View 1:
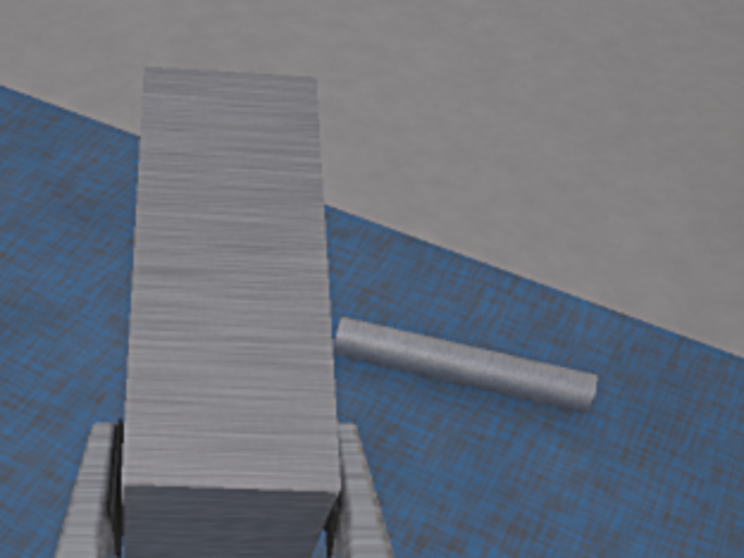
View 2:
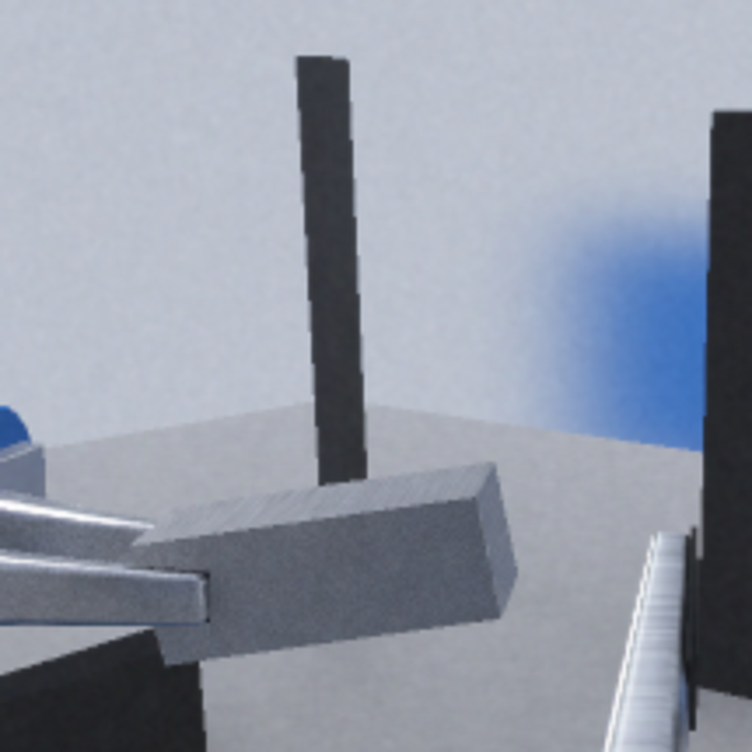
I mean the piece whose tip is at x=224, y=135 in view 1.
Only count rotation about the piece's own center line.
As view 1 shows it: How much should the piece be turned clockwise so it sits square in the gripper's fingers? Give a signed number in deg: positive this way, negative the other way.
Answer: -4.5

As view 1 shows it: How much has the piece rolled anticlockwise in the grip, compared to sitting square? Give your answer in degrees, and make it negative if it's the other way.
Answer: -4.5

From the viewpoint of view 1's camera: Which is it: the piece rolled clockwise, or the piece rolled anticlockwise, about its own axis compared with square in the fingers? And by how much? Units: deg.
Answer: Clockwise, 4.5°
